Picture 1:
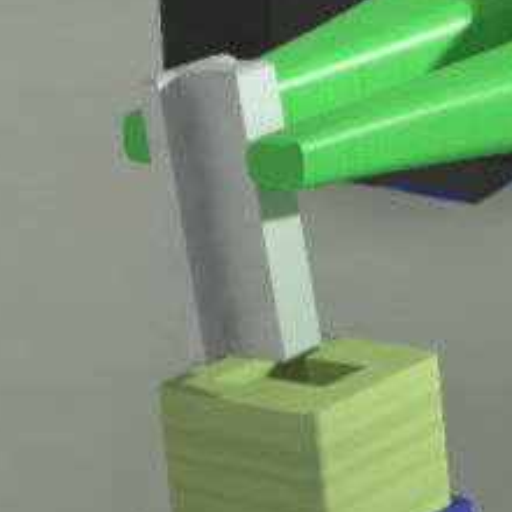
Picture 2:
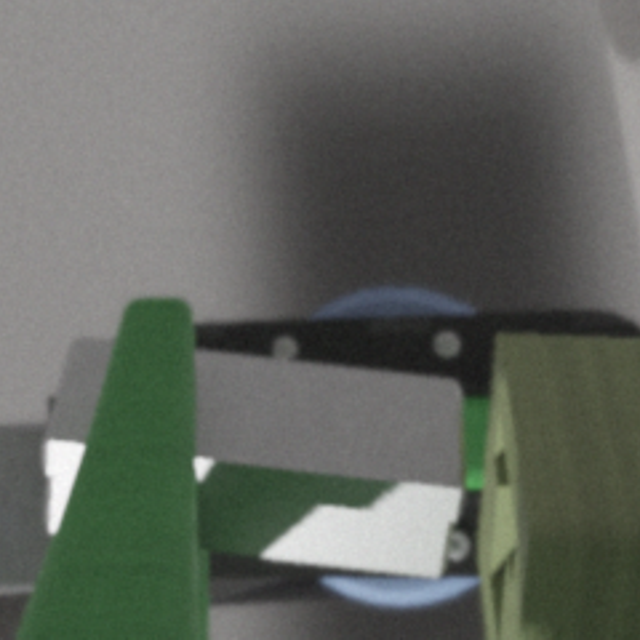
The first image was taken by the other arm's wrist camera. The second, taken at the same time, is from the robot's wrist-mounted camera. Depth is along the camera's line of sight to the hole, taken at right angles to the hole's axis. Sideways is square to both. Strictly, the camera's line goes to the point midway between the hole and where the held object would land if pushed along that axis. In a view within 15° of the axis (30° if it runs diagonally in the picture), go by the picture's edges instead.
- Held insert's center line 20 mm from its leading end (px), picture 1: (233, 170)
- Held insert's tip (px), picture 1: (264, 352)

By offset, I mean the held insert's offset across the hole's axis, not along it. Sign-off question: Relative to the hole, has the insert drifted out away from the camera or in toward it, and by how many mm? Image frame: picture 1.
In toward the camera, 3.0 mm

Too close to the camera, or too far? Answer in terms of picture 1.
Too close.
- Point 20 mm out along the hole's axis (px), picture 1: (280, 189)
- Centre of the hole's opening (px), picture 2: (500, 542)
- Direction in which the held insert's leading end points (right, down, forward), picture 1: [0.16, 0.98, 0.09]
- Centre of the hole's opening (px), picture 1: (298, 369)
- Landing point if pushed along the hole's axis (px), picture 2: (495, 494)
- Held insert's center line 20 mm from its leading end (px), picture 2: (199, 462)
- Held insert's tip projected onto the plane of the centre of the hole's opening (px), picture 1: (267, 380)
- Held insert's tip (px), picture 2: (454, 492)
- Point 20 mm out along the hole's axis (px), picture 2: (235, 532)

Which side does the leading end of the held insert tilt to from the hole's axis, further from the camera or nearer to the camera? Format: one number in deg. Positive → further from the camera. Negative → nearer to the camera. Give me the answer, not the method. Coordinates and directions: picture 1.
-1

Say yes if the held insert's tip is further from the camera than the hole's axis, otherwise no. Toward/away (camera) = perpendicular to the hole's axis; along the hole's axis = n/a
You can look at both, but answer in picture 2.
Yes
